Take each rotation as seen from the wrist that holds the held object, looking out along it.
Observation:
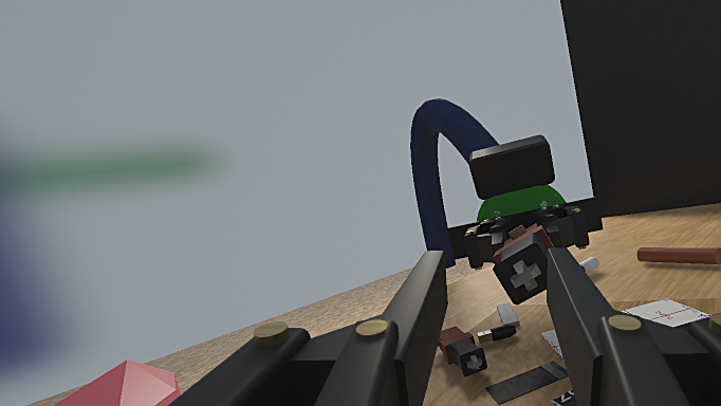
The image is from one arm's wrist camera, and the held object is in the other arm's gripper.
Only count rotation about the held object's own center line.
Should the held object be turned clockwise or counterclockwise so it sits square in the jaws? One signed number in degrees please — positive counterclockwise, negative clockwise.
19
